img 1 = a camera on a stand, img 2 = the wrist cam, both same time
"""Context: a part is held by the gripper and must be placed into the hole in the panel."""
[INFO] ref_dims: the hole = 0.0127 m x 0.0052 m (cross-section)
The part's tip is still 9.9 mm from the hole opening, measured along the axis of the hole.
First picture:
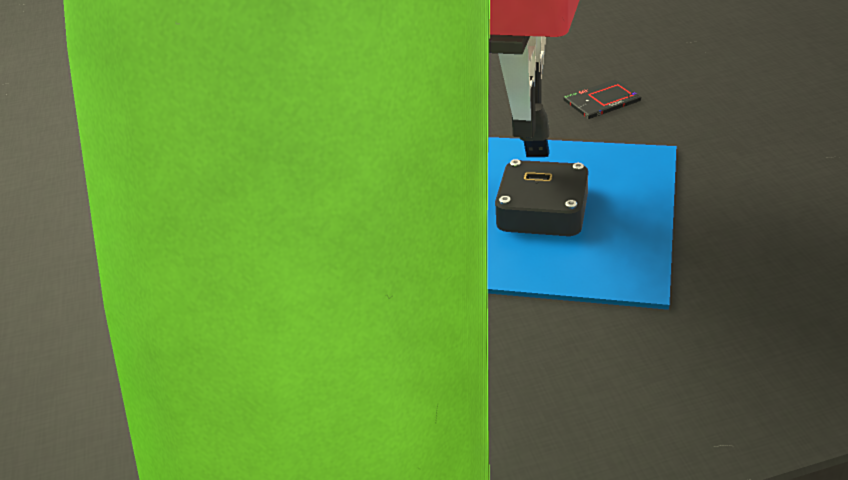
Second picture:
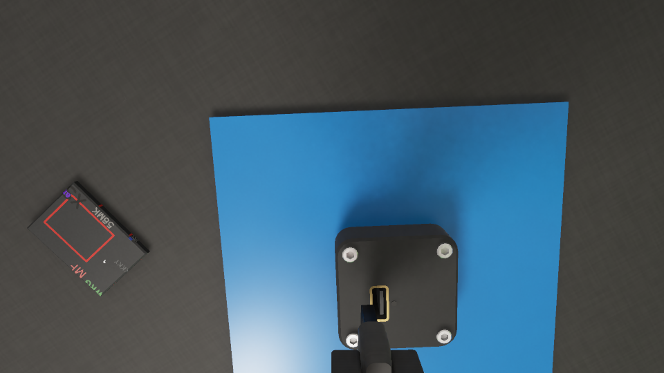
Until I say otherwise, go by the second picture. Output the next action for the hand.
Tilt the part's tail end 7 deg to the near side, pivoting on its tip. Twist it 2 deg counterclockwise, as seen from its tail end. Move the part 5.6 mm right. Then slide it straight in.

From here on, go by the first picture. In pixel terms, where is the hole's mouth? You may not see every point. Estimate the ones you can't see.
(538, 176)

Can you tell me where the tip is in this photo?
(538, 155)

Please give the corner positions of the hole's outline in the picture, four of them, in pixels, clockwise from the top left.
(526, 173), (550, 174), (549, 180), (525, 178)

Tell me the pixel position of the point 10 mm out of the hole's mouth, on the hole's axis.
(537, 161)

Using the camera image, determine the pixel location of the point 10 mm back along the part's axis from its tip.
(535, 139)

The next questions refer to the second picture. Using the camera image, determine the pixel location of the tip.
(366, 319)

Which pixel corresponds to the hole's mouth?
(379, 303)

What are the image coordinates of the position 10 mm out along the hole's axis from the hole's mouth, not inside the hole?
(382, 316)

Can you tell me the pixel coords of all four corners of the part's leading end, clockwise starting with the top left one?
(361, 304), (373, 304), (372, 333), (360, 333)

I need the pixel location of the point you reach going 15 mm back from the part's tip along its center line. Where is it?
(372, 347)

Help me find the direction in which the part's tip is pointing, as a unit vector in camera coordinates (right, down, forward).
[-0.03, -0.31, 0.95]

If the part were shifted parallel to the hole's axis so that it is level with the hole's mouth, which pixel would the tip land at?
(364, 306)

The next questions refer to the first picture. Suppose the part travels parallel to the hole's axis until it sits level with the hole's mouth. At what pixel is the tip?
(538, 170)

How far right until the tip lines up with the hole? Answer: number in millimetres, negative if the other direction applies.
-0.2
